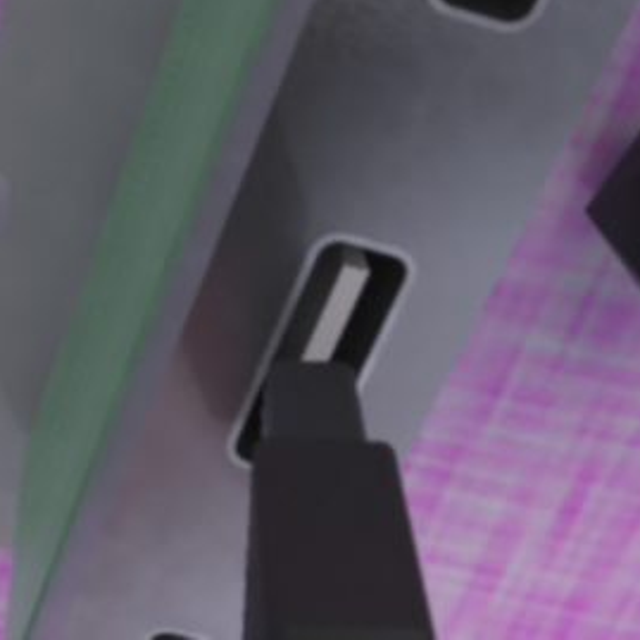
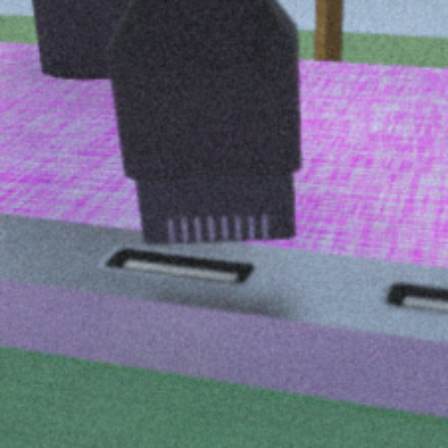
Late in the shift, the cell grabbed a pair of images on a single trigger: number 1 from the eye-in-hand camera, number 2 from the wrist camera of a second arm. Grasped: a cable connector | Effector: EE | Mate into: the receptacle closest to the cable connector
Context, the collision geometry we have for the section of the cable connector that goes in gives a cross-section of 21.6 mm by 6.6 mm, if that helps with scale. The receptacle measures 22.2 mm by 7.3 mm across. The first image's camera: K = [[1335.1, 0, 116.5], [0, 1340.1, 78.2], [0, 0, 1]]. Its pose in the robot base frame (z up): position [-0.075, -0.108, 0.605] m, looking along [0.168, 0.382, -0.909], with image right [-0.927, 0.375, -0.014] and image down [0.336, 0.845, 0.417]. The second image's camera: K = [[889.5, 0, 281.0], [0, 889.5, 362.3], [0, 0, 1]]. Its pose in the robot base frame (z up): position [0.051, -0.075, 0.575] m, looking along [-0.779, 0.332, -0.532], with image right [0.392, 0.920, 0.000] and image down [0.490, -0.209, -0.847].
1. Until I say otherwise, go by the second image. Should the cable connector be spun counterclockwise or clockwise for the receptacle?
Clockwise
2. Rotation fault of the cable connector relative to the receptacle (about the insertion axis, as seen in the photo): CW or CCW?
CCW
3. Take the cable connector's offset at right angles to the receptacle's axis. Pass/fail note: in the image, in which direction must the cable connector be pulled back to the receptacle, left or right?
Left
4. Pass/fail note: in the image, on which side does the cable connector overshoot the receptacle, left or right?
Right
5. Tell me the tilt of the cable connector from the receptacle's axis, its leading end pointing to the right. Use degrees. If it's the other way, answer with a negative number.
+2
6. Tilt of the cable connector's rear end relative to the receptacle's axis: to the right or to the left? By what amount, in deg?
2° left
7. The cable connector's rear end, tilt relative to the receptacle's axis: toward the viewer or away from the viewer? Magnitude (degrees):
2° toward
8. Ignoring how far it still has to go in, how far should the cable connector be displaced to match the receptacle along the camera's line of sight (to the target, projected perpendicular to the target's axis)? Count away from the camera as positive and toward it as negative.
+2 mm
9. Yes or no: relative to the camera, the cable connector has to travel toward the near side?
No
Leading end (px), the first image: (302, 476)
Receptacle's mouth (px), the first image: (317, 362)
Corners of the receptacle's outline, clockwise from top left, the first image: (325, 235), (414, 260), (311, 478), (228, 457)
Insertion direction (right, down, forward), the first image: [0.01, -0.42, 0.91]
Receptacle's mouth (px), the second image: (179, 265)
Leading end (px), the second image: (220, 232)
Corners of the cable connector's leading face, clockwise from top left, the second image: (147, 225), (295, 219), (296, 240), (142, 246)
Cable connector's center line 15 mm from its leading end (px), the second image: (211, 130)
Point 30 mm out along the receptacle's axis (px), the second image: (165, 56)
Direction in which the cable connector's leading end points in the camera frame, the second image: [0.04, 0.82, 0.56]
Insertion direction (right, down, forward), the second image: [0.00, 0.85, 0.53]
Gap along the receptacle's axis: 6 mm
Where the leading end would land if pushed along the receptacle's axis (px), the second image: (221, 270)
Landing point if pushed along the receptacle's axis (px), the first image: (294, 426)
